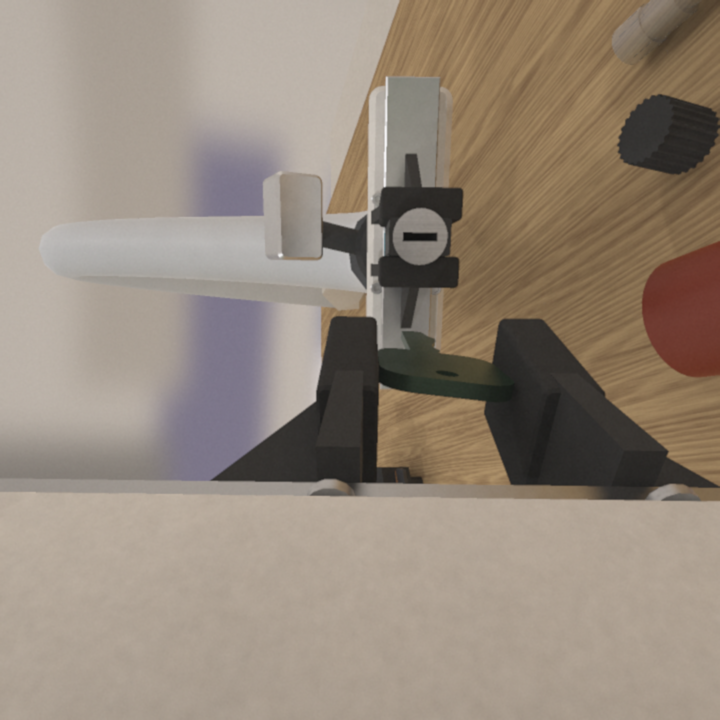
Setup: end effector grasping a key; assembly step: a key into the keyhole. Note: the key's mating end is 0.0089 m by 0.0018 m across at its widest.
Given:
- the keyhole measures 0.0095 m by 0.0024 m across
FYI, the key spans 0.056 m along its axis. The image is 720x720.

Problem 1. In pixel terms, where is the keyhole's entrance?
(420, 236)

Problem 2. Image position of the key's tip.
(415, 334)

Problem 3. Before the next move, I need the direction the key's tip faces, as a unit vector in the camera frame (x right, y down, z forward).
[0.00, -0.22, 0.98]

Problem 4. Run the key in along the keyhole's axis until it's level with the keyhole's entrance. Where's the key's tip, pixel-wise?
(415, 334)

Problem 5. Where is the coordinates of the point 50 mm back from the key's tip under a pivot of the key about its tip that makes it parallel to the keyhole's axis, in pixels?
(444, 378)

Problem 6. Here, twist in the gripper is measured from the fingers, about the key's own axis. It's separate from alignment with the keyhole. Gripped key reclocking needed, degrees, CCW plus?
+6.2°

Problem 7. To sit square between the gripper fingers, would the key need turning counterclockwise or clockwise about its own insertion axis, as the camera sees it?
Counterclockwise

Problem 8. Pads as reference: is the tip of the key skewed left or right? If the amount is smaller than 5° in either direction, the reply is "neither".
neither

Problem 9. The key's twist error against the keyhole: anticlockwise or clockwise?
The twist error is clockwise.

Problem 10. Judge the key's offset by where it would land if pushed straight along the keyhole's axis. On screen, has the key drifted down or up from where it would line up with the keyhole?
Down

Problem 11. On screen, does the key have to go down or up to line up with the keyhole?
Up

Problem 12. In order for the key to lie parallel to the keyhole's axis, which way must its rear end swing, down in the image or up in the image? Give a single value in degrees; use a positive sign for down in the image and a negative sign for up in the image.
0.0

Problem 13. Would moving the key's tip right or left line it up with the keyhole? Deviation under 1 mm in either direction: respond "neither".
neither
